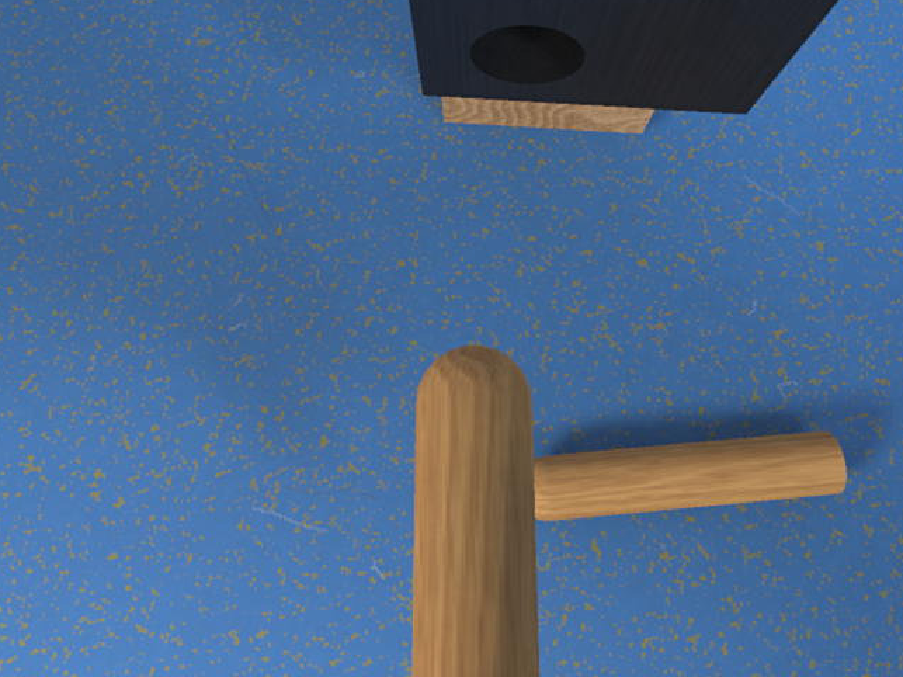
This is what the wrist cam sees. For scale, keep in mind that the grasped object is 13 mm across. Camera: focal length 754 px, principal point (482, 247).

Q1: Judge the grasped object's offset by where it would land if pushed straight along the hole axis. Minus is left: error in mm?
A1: -4.3 mm

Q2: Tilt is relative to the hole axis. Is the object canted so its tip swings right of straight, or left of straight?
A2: Left

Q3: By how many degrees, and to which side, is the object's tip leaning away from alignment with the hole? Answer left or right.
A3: 4 degrees, left

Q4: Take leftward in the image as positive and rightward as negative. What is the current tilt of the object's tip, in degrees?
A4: 4°

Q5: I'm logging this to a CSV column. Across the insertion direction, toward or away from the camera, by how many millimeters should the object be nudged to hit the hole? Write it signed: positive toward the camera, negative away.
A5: 3.9

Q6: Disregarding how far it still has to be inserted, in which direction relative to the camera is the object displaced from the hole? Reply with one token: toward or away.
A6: away

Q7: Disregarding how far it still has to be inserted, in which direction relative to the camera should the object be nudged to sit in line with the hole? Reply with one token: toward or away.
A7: toward
